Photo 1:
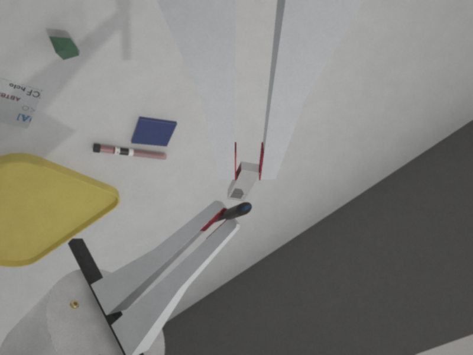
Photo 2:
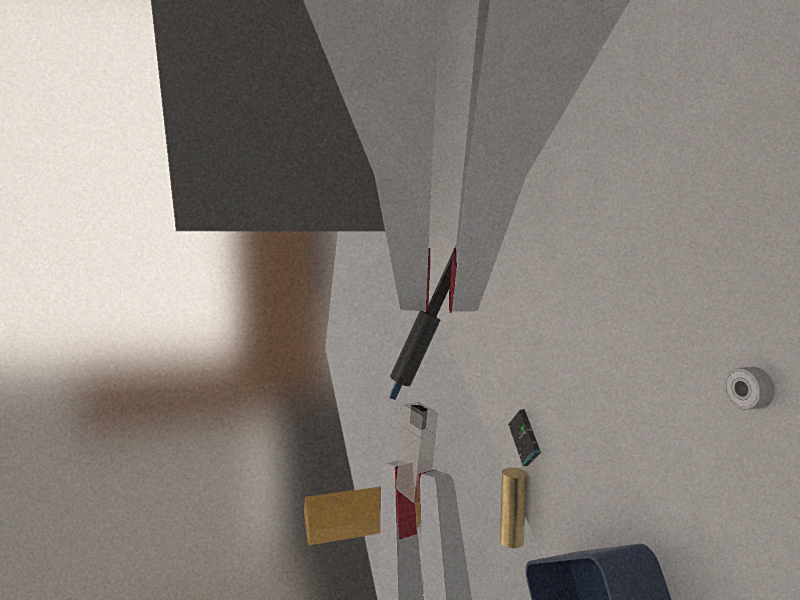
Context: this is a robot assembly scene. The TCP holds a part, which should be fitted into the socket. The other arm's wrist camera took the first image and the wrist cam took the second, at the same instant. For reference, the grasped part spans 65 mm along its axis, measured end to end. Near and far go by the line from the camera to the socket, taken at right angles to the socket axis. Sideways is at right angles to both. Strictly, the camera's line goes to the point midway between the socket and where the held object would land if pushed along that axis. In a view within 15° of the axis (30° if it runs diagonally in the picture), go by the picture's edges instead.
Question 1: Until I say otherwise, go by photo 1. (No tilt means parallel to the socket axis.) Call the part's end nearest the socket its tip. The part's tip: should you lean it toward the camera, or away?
away
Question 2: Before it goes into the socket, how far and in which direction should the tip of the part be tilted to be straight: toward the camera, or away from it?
14° away from the camera
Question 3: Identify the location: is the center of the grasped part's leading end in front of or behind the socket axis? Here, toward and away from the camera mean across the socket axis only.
in front
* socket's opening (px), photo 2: (420, 407)
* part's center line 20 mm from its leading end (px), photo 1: (233, 212)
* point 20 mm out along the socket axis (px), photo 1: (225, 215)
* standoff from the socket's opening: 1 mm
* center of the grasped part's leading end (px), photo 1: (247, 207)
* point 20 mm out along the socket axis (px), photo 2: (428, 331)
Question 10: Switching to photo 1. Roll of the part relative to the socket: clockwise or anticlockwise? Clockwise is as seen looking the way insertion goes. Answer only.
clockwise
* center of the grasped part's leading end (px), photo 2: (392, 397)
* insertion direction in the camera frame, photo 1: [0.27, -0.55, -0.79]
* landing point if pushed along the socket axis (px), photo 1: (248, 205)
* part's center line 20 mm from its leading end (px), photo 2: (424, 327)
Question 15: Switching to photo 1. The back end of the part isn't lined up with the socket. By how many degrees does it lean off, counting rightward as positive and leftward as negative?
-14°
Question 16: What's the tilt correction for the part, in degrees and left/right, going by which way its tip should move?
14° left
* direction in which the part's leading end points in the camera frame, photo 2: [-0.41, 0.91, 0.06]
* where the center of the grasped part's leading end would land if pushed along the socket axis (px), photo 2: (392, 401)
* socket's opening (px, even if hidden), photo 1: (235, 195)
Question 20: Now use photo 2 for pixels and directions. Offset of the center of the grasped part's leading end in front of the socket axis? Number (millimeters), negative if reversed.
-2
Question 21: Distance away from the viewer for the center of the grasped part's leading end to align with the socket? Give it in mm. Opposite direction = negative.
-2
